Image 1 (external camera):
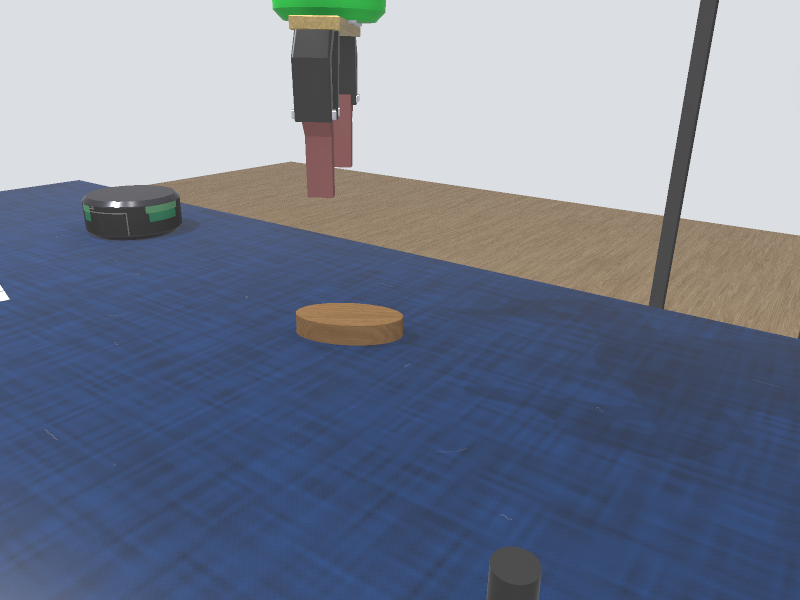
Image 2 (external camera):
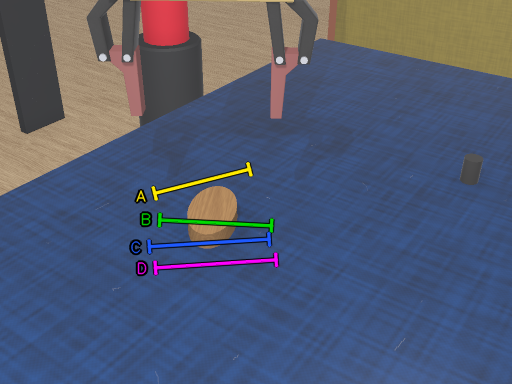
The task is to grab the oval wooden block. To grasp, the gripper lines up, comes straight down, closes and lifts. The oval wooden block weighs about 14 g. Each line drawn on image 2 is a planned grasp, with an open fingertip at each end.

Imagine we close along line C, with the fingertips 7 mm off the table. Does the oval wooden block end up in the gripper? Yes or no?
No
